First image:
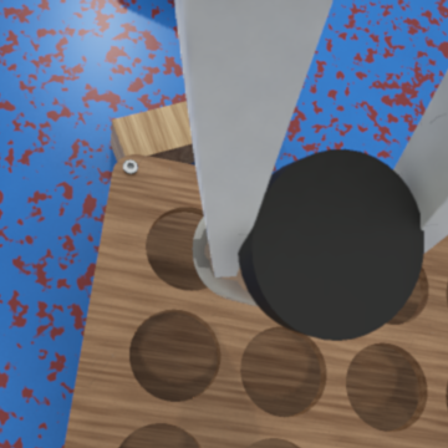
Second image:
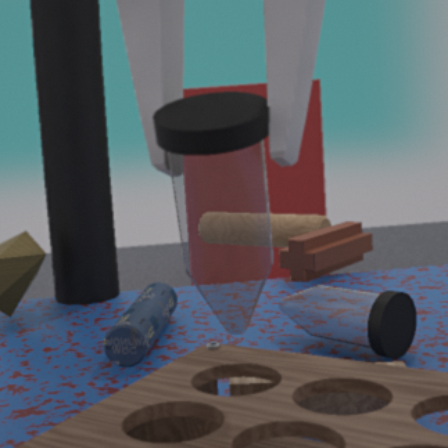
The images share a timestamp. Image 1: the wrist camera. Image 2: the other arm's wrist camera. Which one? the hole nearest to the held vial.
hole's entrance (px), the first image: (189, 248)
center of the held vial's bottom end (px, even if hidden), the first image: (215, 250)
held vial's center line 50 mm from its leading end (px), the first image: (292, 248)
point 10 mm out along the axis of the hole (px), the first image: (195, 237)
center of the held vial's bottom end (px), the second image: (236, 328)
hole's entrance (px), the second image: (236, 379)
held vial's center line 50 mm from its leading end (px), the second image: (218, 173)
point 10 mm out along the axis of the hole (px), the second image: (234, 347)
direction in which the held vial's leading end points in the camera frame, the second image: [0.12, 0.89, 0.44]
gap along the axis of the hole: 18.4 mm
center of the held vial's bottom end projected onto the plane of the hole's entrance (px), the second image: (240, 387)
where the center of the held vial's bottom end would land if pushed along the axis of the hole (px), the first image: (202, 268)
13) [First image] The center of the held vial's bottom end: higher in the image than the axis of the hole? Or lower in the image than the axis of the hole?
lower
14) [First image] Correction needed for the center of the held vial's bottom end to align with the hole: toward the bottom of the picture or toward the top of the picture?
up
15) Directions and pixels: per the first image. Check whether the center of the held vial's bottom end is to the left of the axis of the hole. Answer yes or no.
no
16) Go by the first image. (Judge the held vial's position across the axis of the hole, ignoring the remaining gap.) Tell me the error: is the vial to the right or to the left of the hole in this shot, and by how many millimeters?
To the right, 4.1 millimeters
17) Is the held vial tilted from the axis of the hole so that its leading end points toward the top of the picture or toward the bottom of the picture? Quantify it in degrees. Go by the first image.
up, 17°
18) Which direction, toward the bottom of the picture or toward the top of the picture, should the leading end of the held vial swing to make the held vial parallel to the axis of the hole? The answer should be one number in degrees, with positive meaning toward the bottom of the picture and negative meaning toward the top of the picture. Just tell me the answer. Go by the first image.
17
